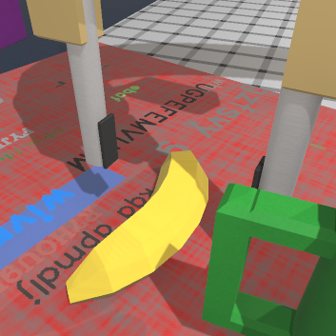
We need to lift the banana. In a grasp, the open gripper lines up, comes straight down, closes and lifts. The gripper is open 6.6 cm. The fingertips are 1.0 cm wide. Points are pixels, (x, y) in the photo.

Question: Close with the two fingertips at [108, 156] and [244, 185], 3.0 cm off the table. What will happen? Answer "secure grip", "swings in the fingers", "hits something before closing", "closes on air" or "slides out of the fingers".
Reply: closes on air
